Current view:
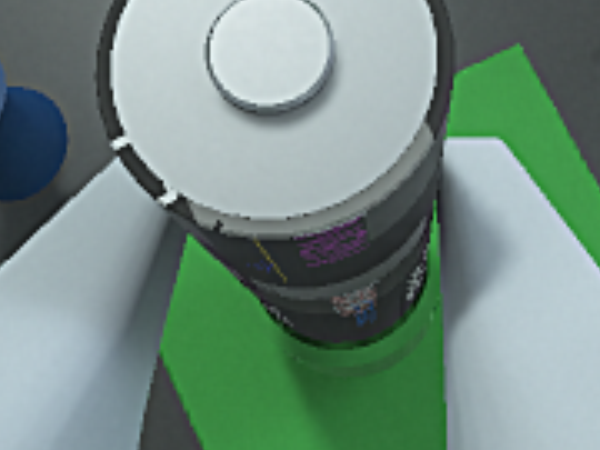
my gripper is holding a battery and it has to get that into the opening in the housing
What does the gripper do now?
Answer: It's lined up and straight, so slide it straight in.
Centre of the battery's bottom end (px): (339, 256)
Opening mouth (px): (339, 261)
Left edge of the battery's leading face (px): (254, 256)
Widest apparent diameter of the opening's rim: 178 px
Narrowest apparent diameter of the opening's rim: 174 px
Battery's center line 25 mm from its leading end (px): (325, 215)
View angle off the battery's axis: 10°
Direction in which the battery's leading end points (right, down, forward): [0.00, 0.28, 0.96]
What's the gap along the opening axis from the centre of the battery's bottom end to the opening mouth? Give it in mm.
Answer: Can't tell exactly from nearly end-on: roughly 0 to 12 mm. A look from the side would help.
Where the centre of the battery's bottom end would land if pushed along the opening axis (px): (340, 258)
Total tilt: 0°
